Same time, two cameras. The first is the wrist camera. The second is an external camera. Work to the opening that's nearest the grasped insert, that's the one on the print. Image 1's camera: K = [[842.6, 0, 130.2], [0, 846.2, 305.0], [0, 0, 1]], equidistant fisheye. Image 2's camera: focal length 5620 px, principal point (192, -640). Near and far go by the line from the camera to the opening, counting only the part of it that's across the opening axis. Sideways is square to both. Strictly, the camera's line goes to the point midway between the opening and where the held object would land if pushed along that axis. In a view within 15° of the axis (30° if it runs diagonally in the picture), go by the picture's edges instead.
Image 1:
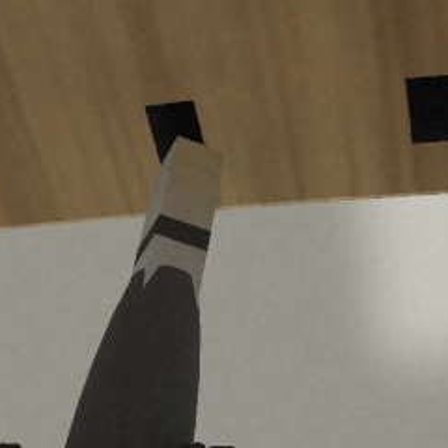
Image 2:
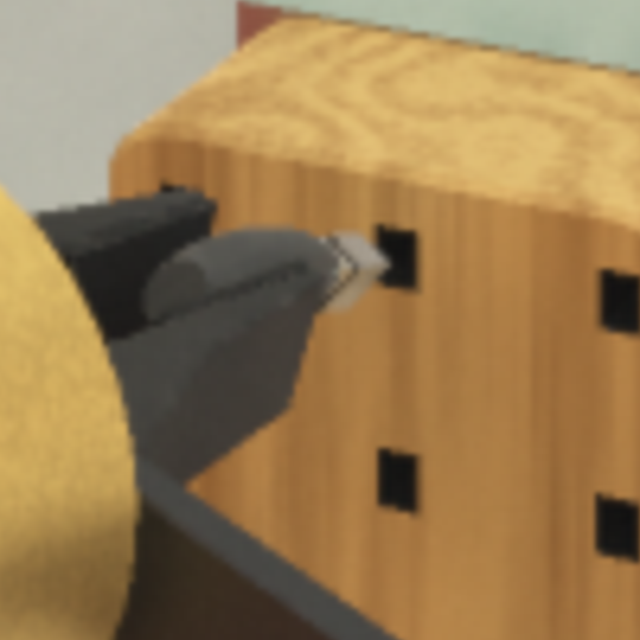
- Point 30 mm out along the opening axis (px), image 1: (105, 305)
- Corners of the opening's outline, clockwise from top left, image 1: (145, 106), (192, 100), (207, 160), (161, 165)
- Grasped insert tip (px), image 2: (355, 270)
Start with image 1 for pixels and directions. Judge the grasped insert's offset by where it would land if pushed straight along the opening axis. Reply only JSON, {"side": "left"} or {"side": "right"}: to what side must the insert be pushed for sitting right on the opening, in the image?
{"side": "left"}
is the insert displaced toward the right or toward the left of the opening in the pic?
toward the right
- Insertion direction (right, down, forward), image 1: [0.24, -0.64, 0.73]
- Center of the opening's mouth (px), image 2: (397, 258)
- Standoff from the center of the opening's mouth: 6 mm
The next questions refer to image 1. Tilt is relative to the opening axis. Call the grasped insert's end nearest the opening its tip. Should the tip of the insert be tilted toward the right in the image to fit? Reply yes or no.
yes
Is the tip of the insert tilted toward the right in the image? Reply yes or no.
no
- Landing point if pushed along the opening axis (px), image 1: (199, 135)
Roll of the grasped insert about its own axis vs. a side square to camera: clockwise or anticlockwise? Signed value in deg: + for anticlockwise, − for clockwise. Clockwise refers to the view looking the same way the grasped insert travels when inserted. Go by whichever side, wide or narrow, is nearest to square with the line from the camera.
-12
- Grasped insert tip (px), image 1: (189, 162)
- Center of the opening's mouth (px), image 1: (176, 133)
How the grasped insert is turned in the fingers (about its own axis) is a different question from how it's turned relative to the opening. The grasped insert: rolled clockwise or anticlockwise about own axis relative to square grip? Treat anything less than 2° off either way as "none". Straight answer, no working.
Clockwise
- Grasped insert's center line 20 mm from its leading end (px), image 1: (154, 330)
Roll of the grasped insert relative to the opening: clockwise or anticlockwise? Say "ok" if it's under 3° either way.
Clockwise
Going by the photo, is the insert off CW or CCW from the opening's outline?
It's off 36° CW.
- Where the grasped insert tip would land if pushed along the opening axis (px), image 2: (377, 251)
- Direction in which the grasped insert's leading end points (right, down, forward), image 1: [0.20, -0.86, 0.46]
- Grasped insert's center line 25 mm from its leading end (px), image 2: (279, 279)
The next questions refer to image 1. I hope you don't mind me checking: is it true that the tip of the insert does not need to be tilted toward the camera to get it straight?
Yes
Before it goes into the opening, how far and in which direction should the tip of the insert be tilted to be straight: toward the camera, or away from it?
19° away from the camera
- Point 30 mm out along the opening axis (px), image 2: (285, 357)
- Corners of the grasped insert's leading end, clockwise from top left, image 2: (361, 231), (391, 264), (349, 308), (320, 276)
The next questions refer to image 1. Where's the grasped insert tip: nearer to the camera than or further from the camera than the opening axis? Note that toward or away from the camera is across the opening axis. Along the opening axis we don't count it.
Nearer
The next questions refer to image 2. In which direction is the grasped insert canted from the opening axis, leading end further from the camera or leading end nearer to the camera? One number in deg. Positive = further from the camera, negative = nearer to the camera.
17
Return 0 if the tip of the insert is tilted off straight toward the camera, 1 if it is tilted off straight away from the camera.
1
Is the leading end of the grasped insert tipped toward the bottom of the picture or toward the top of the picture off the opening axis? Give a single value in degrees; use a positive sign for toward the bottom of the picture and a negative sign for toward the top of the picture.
11
